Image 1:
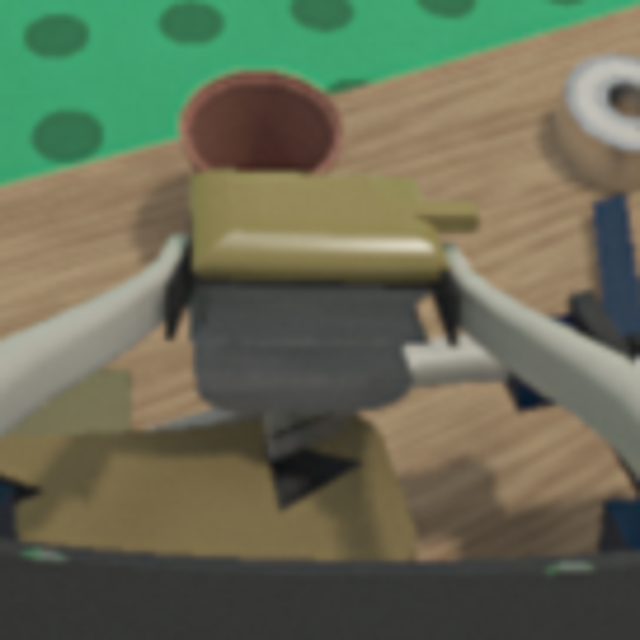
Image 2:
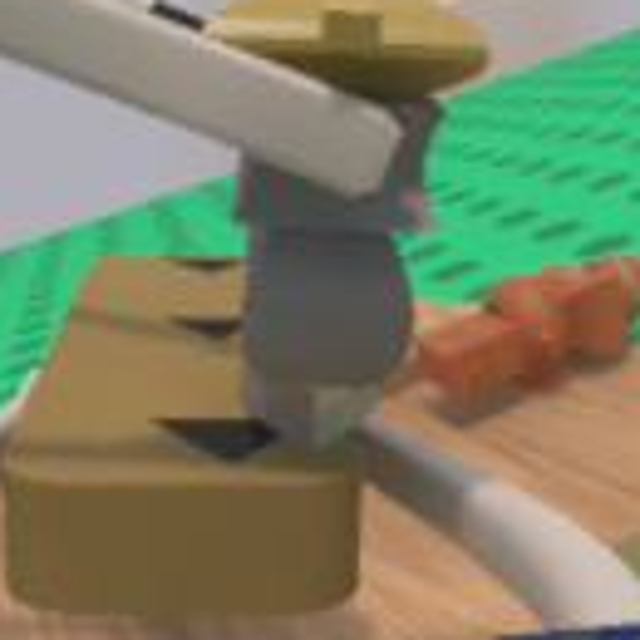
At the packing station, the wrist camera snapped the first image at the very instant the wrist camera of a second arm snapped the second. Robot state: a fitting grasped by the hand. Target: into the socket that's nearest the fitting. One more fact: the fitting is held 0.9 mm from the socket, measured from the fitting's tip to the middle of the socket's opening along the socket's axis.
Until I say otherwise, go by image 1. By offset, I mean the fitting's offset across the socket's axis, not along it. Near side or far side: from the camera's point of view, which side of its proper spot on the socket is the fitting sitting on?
Far side
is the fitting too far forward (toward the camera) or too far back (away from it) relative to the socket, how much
too far back, 9.2 mm
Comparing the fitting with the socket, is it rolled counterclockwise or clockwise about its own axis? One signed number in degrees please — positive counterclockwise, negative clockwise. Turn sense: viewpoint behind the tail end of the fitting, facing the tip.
-4.0
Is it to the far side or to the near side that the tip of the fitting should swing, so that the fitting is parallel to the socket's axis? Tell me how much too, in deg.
Far side, 3.2°
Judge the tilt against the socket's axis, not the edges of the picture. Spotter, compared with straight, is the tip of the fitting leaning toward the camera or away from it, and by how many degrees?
Toward the camera, 3.2°
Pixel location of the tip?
(291, 431)
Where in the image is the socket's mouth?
(301, 470)
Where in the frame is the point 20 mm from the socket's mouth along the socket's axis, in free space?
(303, 391)
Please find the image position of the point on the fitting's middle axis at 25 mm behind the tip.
(303, 327)
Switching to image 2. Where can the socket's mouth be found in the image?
(229, 433)
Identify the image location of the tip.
(308, 424)
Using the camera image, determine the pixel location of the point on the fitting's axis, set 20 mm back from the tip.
(320, 263)
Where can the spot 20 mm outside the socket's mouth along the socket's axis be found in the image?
(231, 268)
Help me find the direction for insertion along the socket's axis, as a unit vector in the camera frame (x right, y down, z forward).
[0.00, 1.00, 0.04]
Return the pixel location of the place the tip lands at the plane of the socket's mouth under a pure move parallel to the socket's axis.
(308, 431)
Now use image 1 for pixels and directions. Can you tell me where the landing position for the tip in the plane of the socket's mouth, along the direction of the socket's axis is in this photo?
(291, 435)
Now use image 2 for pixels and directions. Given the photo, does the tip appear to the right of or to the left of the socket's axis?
Right
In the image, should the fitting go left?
Yes
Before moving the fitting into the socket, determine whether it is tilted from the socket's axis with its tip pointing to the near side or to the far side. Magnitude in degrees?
Far side, 4.7°
